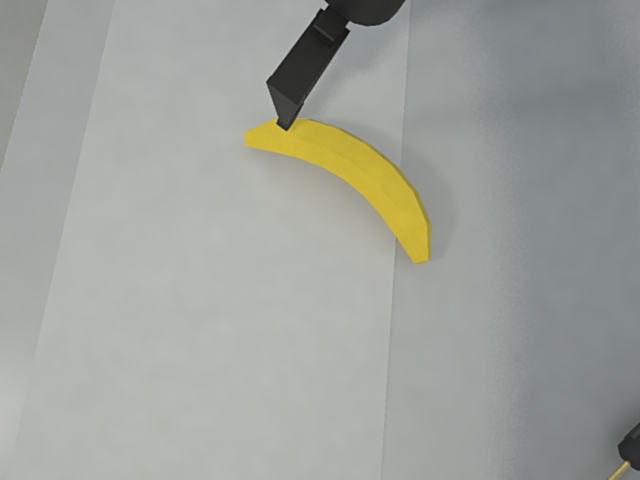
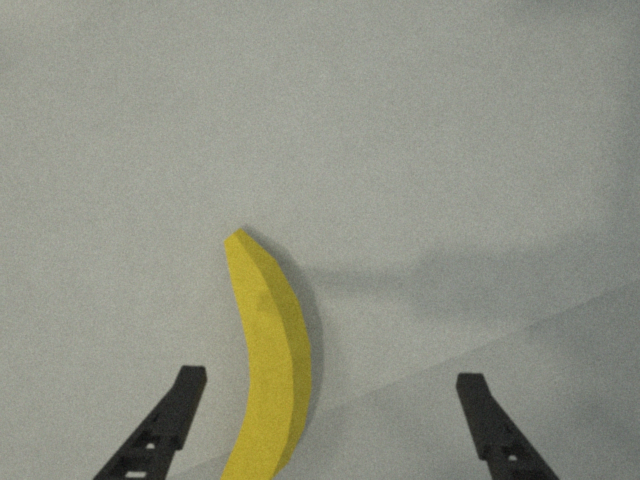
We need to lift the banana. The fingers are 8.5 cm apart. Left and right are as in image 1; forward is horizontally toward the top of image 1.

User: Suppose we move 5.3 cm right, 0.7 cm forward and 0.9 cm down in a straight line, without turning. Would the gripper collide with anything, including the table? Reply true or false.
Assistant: false
